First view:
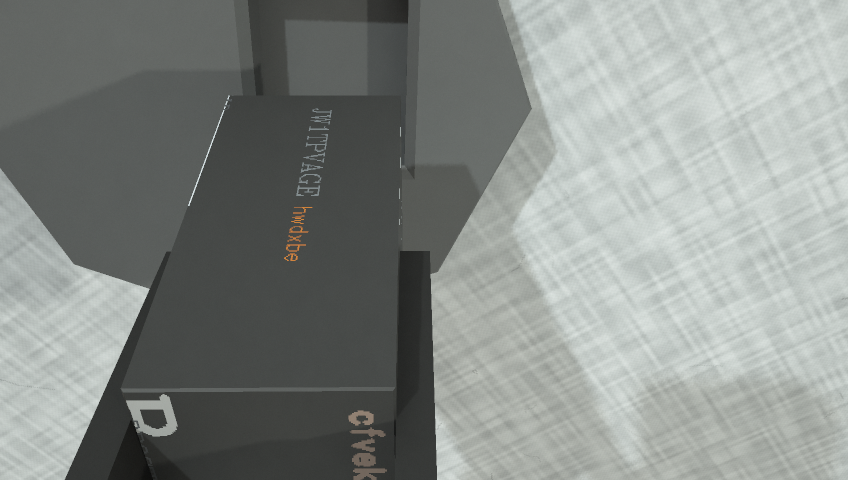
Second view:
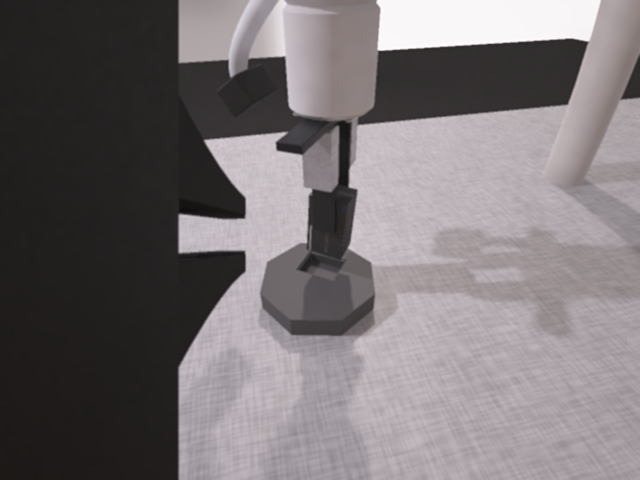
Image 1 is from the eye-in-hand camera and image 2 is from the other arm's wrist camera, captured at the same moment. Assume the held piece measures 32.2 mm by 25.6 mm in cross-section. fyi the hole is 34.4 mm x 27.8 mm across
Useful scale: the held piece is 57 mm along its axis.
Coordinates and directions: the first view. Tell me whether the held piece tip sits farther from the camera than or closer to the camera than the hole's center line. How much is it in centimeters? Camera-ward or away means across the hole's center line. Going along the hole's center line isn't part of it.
Farther, 0.7 cm
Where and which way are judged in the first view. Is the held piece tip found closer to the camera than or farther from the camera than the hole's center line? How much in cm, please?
Farther, 0.7 cm
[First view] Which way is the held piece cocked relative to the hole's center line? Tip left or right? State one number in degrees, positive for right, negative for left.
-1.1
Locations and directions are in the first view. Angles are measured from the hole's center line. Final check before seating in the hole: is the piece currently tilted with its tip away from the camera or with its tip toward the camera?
It is tilted with its tip 4.4° toward the camera.
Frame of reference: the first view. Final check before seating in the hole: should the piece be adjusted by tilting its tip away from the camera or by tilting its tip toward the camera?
It should be adjusted by tilting its tip 4.4° away from the camera.
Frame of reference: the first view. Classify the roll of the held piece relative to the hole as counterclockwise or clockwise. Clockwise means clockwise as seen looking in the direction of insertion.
Counterclockwise
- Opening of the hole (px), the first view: (329, 85)
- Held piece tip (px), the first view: (322, 183)
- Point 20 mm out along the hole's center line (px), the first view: (319, 134)
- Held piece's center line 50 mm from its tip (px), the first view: (285, 435)
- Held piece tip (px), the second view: (328, 246)
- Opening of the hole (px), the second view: (321, 264)
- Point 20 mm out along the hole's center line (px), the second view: (321, 248)
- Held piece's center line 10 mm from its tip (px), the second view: (329, 237)
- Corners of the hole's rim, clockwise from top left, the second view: (311, 251), (344, 260), (332, 279), (298, 268)
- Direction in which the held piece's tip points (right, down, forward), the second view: [-0.05, 0.77, 0.63]
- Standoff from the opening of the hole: 2.3 cm
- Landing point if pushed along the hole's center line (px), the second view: (328, 266)
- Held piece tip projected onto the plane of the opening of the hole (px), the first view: (334, 120)
